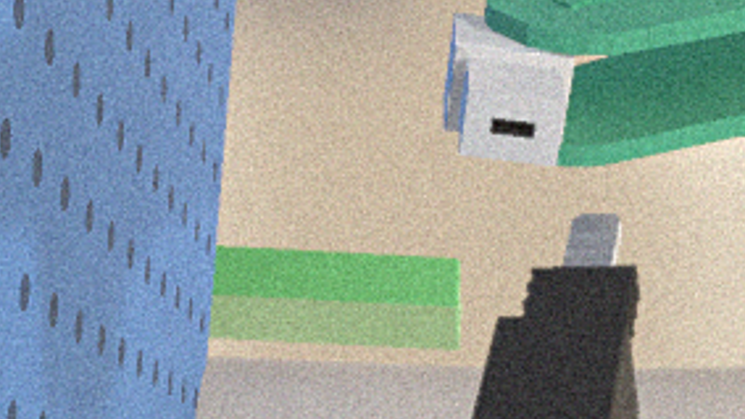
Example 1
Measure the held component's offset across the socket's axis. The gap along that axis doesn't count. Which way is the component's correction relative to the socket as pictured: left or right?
Left

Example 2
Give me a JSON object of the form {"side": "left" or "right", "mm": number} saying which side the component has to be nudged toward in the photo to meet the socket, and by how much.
{"side": "left", "mm": 7.0}

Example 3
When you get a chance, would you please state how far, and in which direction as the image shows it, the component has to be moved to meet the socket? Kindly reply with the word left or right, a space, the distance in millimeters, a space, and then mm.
left 7.0 mm

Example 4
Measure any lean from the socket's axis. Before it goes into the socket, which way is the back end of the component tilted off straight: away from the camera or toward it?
The back end is tilted 10.4° away from the camera.

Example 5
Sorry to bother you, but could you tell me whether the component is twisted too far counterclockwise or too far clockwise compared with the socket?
Counterclockwise

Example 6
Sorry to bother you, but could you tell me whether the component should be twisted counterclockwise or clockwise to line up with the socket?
Clockwise

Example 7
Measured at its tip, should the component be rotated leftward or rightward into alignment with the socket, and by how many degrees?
Leftward, 12.5°

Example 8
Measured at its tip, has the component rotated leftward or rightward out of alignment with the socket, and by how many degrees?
Rightward, 12.5°

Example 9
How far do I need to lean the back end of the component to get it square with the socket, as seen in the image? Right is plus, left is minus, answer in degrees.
12.5°
